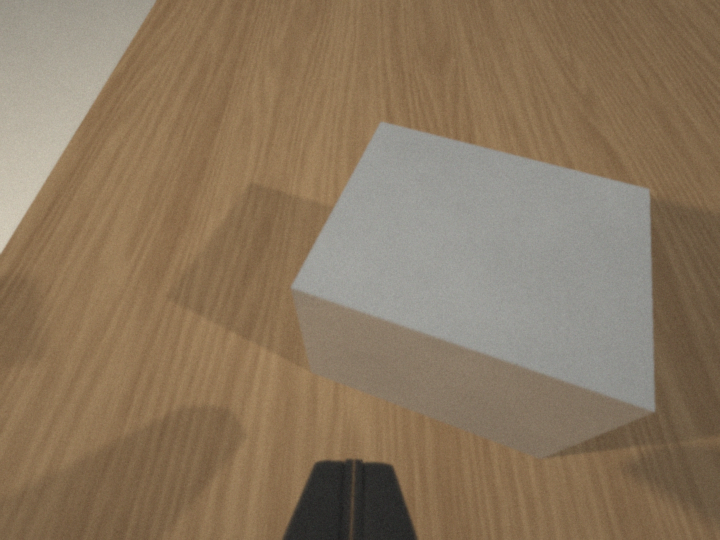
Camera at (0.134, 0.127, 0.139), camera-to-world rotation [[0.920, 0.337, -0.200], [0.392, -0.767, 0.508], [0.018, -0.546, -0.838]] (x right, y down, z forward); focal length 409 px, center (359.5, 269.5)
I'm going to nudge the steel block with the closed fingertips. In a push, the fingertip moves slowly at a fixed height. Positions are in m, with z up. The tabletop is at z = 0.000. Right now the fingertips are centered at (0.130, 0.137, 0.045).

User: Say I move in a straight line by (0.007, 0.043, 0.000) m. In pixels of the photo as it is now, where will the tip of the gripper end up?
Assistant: (445, 315)

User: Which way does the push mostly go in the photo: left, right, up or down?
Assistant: up

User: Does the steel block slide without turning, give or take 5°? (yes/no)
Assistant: yes

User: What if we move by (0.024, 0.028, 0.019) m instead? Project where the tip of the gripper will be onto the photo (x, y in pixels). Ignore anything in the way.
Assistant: (530, 369)

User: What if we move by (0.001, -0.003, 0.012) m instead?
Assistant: (351, 488)

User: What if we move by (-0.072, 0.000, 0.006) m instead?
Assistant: (64, 333)

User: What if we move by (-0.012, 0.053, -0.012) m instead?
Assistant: (386, 284)

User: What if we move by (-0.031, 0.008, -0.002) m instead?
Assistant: (244, 383)

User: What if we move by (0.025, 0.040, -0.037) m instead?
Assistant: (473, 394)

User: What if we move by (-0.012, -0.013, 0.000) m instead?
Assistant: (268, 516)
